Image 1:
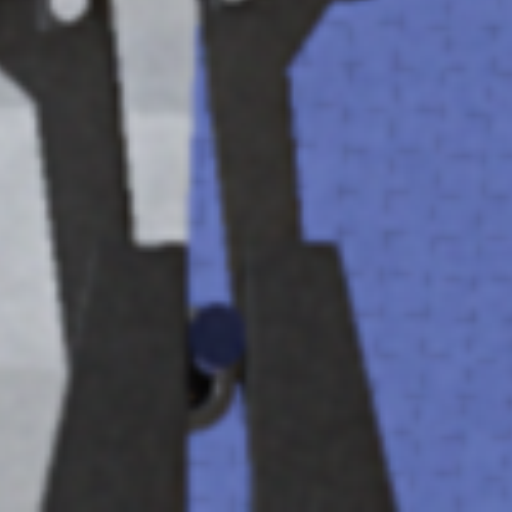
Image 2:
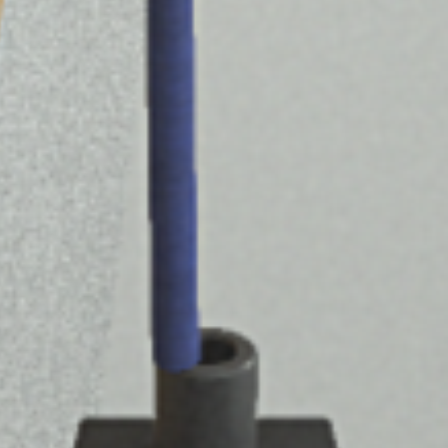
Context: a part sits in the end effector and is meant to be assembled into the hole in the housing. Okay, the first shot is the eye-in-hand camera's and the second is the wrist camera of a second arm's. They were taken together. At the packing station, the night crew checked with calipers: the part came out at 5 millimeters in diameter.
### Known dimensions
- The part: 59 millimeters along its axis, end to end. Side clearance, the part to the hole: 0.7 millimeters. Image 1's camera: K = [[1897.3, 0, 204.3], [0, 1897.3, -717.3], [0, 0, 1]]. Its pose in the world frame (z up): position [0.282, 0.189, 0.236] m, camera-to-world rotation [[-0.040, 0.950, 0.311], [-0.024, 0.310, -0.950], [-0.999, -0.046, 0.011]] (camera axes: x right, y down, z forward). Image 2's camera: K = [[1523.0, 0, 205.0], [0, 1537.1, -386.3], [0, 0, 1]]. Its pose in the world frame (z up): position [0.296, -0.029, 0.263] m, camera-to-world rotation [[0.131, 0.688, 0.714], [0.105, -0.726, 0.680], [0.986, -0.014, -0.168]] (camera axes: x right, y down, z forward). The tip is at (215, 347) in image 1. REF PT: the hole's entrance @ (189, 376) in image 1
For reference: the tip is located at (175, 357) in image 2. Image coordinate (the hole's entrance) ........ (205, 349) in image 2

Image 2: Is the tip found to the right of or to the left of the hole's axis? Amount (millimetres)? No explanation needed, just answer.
3.2 mm left
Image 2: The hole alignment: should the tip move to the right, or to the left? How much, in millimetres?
3.2 mm right
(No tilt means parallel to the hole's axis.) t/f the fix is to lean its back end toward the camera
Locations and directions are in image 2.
false
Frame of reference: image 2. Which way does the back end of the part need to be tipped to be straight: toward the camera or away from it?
The back end needs to be tipped away from the camera.
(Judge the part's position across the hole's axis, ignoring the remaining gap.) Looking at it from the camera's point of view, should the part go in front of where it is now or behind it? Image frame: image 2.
behind
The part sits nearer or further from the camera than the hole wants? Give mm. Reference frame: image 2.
Nearer, 2.5 mm.
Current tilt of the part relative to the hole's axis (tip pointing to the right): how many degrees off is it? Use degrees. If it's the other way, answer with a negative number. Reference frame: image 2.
+1
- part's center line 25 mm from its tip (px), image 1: (216, 342)
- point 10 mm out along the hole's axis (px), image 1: (188, 386)
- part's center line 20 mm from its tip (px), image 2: (172, 170)
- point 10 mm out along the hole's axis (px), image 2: (205, 254)
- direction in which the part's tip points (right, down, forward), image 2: [0.01, 1.00, 0.08]
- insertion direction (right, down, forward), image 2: [0.00, 1.00, -0.01]
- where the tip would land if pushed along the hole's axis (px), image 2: (175, 360)
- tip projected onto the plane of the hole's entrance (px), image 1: (215, 347)
